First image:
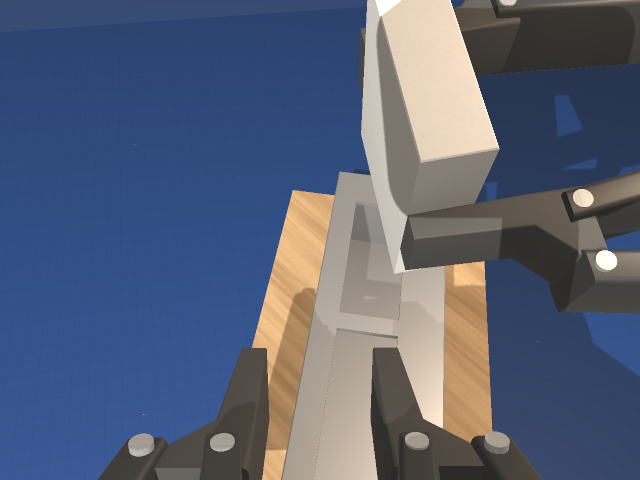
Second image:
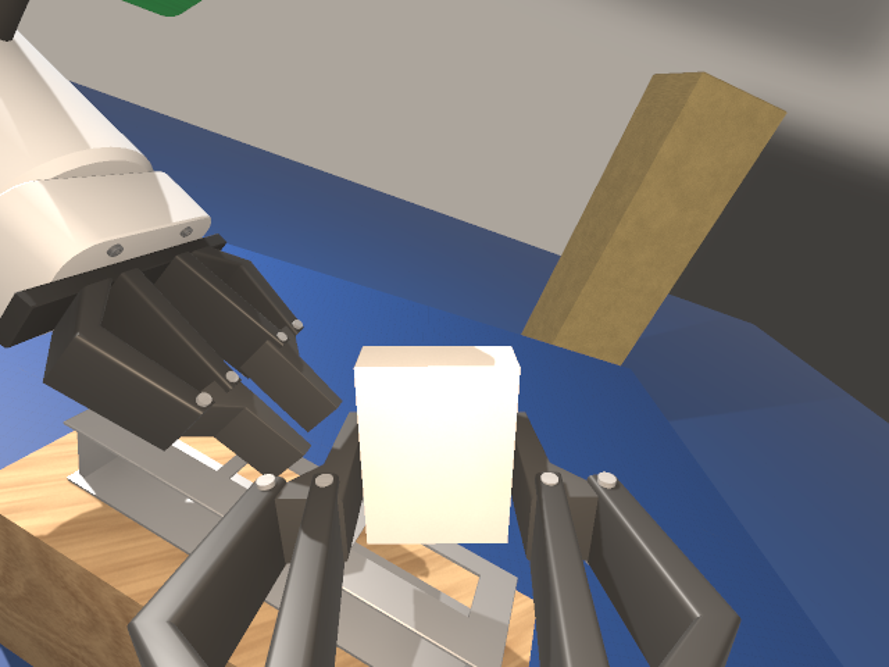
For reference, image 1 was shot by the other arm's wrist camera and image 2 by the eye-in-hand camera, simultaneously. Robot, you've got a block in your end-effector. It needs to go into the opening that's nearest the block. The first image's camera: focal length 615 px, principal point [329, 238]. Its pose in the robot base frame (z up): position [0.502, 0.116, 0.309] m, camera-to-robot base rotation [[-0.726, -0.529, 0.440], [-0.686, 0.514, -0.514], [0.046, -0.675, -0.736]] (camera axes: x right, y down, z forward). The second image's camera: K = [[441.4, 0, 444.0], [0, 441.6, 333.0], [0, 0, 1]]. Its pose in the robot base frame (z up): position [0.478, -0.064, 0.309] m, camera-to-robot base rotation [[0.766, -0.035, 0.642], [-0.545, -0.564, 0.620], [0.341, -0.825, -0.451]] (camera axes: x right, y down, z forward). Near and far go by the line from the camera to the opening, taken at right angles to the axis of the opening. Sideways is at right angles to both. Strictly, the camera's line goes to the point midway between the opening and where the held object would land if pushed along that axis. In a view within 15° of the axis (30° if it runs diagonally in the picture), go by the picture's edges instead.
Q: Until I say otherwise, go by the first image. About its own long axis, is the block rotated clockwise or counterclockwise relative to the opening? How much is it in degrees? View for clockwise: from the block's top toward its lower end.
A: 18° counterclockwise
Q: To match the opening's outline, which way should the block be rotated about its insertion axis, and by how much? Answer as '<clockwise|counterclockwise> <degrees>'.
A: clockwise 18
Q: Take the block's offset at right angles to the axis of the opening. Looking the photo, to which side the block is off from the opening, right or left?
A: Right
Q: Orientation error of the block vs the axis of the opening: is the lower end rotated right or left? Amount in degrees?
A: 0°
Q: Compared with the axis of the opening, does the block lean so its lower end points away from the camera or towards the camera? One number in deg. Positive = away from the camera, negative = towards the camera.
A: 21
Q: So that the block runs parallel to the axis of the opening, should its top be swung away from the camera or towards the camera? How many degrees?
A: 21° away
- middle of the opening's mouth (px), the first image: [375, 255]
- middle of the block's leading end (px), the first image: [401, 196]
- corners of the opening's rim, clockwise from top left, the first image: [356, 200], [407, 207], [399, 320], [339, 312]
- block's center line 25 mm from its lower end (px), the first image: [409, 156]
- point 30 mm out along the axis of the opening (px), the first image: [385, 191]
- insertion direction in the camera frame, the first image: [-0.05, 0.67, 0.74]
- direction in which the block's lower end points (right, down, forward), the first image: [0.02, 0.37, 0.93]
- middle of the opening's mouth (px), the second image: [417, 562]
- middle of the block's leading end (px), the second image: [437, 526]
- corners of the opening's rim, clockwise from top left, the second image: [372, 513], [480, 575], [468, 617], [350, 548]
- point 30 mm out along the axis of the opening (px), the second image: [442, 514]
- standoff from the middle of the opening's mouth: 29 mm
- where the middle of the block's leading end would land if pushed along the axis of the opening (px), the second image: [412, 573]
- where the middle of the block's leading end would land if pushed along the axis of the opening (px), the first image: [390, 257]
